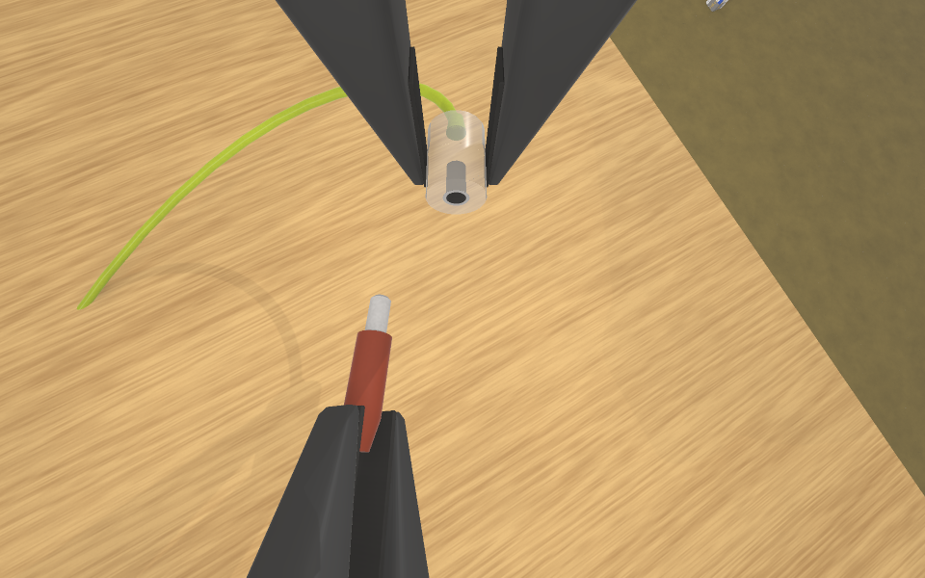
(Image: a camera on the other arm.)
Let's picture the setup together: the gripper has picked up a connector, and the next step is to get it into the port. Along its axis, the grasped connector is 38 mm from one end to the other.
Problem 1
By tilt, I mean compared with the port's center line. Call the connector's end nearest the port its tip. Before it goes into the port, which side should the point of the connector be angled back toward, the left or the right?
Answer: It should be angled back toward the left.

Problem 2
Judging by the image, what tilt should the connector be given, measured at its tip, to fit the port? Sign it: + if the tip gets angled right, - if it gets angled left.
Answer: -4°

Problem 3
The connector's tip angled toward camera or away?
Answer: away

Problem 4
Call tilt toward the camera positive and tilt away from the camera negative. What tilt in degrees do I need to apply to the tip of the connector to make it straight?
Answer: +8°

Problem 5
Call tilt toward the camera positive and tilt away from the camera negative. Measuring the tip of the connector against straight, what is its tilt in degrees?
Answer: -8°

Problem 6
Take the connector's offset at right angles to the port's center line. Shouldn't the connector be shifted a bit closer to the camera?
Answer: Yes

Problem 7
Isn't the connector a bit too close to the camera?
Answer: No

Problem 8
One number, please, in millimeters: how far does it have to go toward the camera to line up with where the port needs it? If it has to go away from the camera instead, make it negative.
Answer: +3.9 mm

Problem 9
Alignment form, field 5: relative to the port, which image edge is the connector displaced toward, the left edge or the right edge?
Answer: Left edge
